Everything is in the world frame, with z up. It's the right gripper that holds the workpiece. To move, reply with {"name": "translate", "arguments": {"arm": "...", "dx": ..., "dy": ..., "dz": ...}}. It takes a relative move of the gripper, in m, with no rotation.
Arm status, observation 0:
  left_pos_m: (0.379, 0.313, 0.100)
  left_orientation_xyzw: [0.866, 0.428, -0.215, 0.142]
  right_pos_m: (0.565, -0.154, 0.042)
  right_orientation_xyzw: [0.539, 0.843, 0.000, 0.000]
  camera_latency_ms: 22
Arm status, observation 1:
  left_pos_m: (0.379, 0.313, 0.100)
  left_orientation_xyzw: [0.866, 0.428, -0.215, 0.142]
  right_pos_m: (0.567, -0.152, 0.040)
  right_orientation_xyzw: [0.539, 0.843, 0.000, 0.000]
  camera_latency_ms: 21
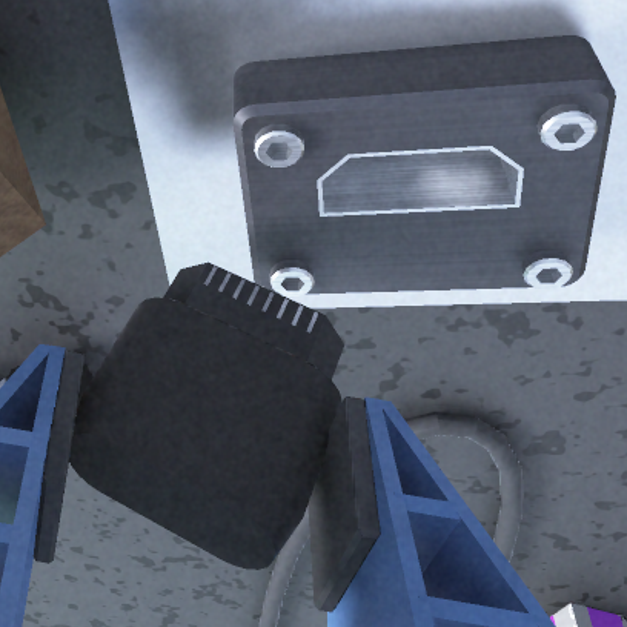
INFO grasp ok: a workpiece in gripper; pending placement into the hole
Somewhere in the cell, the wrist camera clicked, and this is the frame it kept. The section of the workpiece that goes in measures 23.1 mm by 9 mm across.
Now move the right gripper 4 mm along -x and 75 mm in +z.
{"name": "translate", "arguments": {"arm": "right", "dx": -0.004, "dy": 0.000, "dz": 0.075}}

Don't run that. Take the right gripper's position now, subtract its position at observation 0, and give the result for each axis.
(0.002, 0.002, -0.002)

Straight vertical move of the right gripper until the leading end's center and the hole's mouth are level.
{"name": "translate", "arguments": {"arm": "right", "dx": 0.000, "dy": 0.000, "dz": -0.009}}
